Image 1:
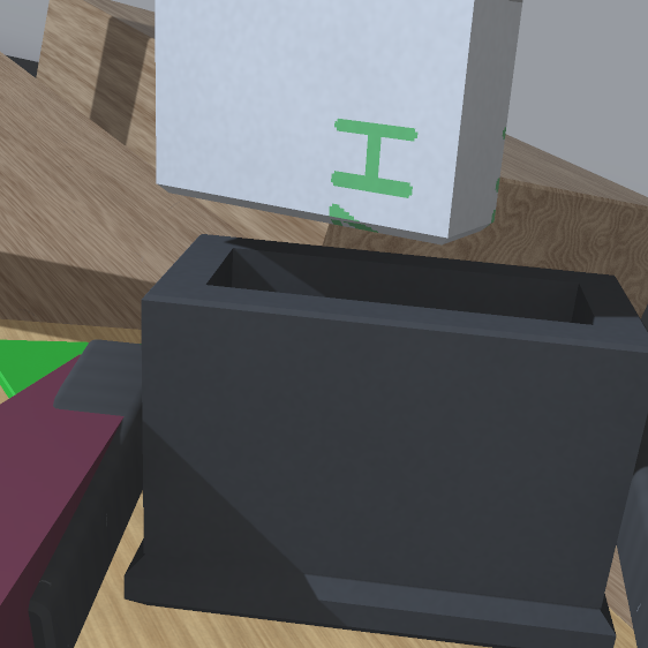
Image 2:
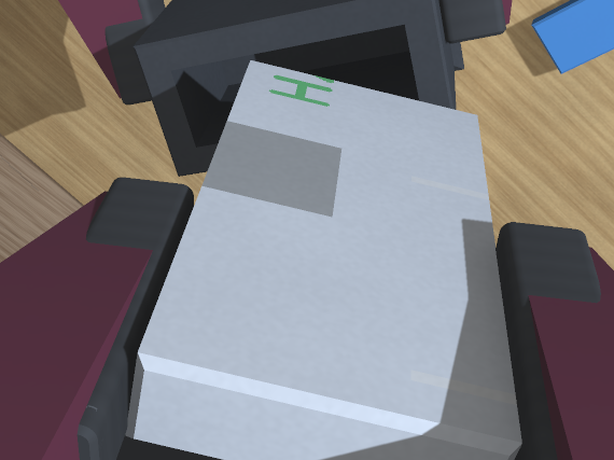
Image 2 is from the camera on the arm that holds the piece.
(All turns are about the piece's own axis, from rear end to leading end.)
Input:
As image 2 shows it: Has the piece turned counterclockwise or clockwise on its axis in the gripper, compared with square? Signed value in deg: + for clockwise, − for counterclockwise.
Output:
8
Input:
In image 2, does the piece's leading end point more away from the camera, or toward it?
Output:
away
